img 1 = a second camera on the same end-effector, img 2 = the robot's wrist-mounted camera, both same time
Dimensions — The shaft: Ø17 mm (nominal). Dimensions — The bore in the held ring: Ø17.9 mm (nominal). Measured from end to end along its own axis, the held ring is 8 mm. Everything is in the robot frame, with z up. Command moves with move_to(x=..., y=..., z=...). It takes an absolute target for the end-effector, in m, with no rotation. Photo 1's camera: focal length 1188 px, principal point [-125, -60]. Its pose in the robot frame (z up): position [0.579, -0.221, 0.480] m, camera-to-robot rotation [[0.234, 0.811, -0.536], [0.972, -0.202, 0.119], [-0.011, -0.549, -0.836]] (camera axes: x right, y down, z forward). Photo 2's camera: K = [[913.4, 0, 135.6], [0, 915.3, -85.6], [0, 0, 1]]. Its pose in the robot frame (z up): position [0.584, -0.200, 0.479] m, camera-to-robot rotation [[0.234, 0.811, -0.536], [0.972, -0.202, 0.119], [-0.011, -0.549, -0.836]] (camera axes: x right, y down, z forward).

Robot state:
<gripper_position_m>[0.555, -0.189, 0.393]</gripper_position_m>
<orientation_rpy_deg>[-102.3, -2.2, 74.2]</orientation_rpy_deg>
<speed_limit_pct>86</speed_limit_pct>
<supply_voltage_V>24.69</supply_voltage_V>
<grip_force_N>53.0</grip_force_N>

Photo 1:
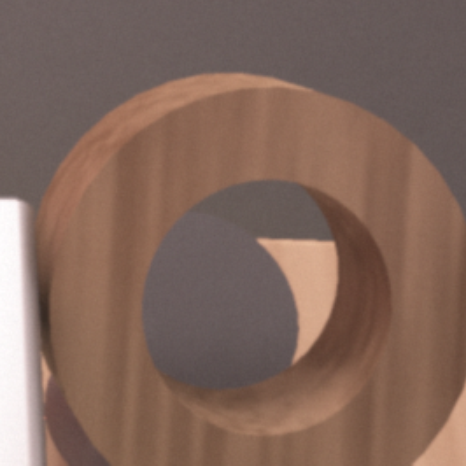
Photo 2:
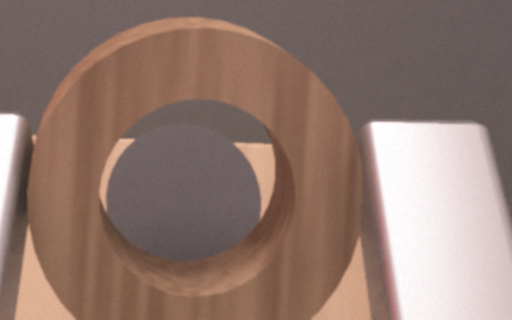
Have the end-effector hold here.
move_to(x=0.555, y=-0.189, z=0.393)
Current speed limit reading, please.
86%
